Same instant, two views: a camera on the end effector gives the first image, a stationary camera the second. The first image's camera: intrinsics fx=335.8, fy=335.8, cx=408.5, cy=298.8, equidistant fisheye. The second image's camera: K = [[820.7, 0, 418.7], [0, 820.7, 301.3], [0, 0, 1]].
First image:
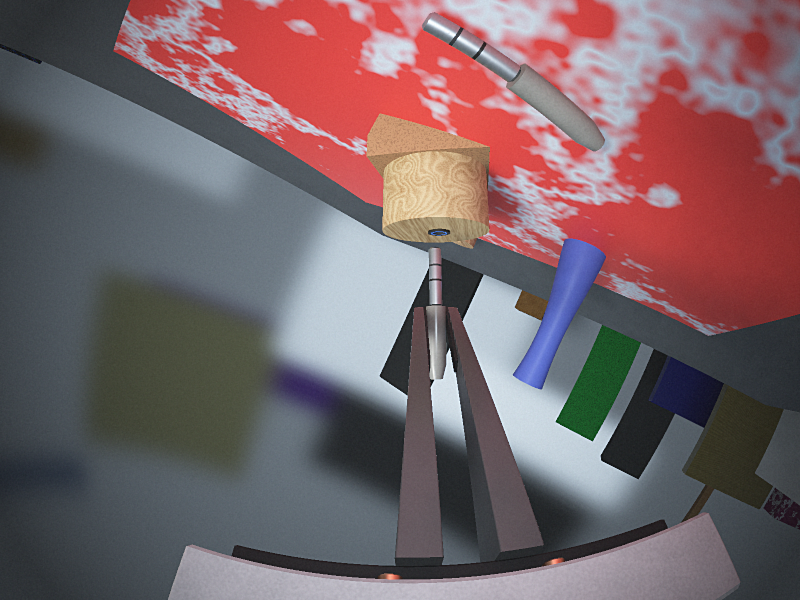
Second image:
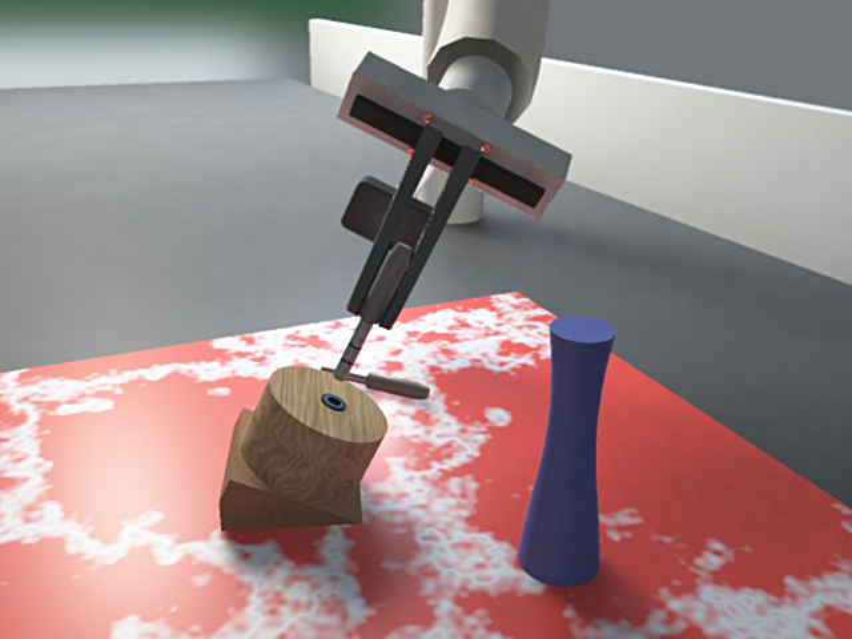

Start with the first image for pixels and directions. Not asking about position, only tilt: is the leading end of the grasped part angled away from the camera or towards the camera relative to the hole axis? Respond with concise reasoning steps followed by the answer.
If it were straight, the grasped part would be seen about 79° from end-on
It's seen about 73° from end-on
Its back end leans 79 - 73 = 6° towards the camera, so its leading end points away from the camera
Final answer: Away
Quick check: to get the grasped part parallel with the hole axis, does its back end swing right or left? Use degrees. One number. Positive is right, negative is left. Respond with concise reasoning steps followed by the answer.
Leading end at (434, 247)
50 mm back along its center line: (436, 347)
If it were straight, that would be at (435, 347)
The difference has a component of 1.3 px right
At about 2.02 px/mm, that's 1.3 / 2.02 = 0.6 mm
Its back end leans asin(0.6 / 50) = 1° that way, so its leading end points left
Final answer: -1
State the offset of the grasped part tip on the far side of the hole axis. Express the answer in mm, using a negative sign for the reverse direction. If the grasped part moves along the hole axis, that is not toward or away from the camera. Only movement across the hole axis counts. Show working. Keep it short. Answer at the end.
The first image: leading end at (434, 247), hole at (439, 233)
The second image: leading end at (338, 379), hole at (334, 401)
Let g be the gap along the axis, d the offset away from the first image's camera, and s the offset to the right in the first image
s ≈ -2.3 mm
In the first image it looks 7.4 mm out along the axis: 0.97 g + 0.23 d = 7.4
In the second image it looks 9.3 mm out along the axis: 0.9 g - 0.43 d + 0.05 s = 9.3
Solving: g = 8.6 mm, d = -4.0 mm
Final answer: -4.0
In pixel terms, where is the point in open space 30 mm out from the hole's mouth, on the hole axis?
(439, 290)
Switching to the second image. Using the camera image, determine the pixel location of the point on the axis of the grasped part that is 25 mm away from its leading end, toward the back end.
(363, 329)
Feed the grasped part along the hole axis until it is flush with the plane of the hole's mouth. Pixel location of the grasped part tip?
(330, 395)
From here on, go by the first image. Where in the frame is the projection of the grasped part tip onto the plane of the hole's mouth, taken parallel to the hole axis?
(434, 231)
